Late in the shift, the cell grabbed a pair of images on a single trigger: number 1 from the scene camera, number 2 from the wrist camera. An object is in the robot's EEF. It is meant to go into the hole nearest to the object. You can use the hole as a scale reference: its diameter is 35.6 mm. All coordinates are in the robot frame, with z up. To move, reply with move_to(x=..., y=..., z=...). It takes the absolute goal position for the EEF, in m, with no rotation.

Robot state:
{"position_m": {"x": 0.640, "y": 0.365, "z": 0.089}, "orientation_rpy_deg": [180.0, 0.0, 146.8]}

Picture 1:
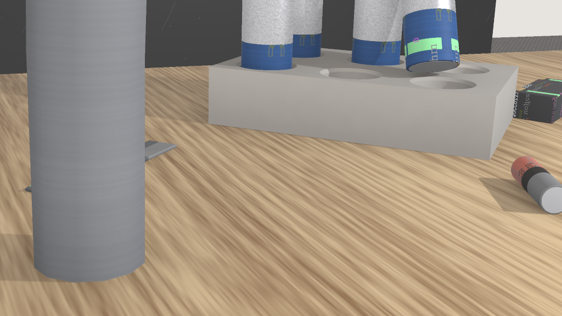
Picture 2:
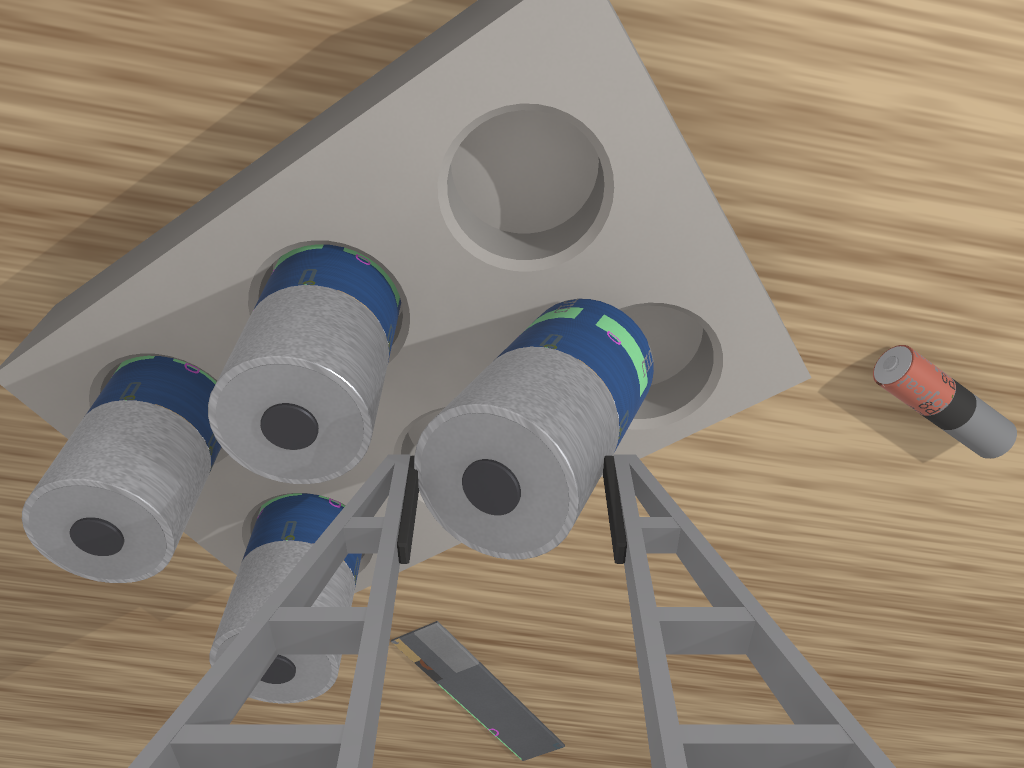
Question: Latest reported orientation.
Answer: [180.0, 0.0, 146.8]
